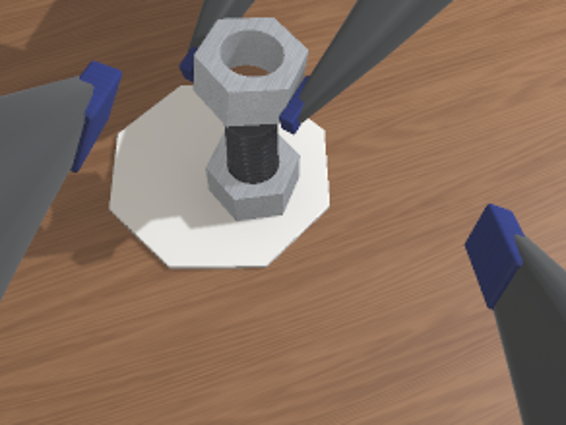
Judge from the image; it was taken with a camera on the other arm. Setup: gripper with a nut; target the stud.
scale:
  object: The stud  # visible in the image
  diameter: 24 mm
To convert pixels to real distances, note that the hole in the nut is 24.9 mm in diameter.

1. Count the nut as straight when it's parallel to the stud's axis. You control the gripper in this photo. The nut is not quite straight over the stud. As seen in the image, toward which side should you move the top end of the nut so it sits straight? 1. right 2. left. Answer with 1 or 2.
2

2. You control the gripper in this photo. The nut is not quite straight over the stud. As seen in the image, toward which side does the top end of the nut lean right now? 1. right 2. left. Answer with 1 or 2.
1

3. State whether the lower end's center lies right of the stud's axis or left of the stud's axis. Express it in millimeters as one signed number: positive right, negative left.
-1
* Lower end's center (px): [248, 87]
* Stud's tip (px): [250, 114]
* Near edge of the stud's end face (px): [251, 135]
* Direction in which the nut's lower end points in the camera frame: [-0.15, 0.61, 0.78]
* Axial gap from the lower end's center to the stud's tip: 19 mm
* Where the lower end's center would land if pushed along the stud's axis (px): [249, 116]
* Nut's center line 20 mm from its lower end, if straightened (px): [246, 54]
